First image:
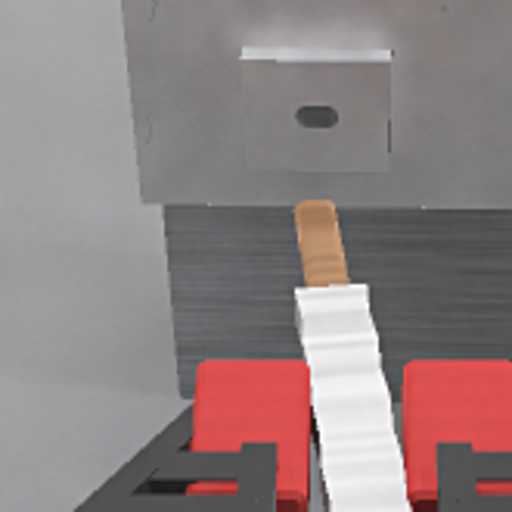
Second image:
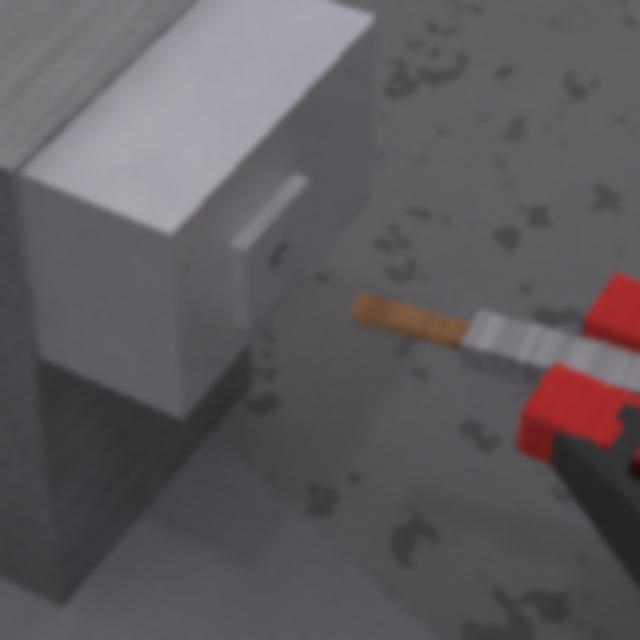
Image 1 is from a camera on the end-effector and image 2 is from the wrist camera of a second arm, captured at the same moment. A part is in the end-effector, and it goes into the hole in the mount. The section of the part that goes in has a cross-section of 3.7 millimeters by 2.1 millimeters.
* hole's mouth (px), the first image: (316,117)
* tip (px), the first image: (314,209)
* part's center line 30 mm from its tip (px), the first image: (355,441)
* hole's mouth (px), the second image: (279,255)
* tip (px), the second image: (356,306)
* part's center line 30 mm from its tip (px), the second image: (617,378)
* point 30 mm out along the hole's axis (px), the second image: (520,351)
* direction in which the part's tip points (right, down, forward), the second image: [-0.93, -0.26, 0.28]
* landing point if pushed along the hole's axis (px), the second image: (280,276)
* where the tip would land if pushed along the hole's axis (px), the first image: (318,147)
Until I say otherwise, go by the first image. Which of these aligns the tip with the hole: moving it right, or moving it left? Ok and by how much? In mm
left, 0.4 mm
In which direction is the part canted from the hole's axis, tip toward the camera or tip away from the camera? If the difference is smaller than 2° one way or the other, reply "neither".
neither
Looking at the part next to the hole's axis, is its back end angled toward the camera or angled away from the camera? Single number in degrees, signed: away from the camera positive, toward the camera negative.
-1
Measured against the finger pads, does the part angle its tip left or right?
left
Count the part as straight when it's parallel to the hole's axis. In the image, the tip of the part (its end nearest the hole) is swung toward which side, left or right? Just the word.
left
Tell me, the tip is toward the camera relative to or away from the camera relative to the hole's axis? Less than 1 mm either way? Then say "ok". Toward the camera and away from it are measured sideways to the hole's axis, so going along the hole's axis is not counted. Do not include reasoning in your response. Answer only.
away
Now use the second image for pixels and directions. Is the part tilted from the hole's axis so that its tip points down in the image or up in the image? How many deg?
down, 6°
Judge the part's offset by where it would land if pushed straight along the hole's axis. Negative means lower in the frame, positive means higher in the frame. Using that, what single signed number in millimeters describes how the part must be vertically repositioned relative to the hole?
+2.1 mm
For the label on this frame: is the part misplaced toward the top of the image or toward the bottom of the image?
Bottom
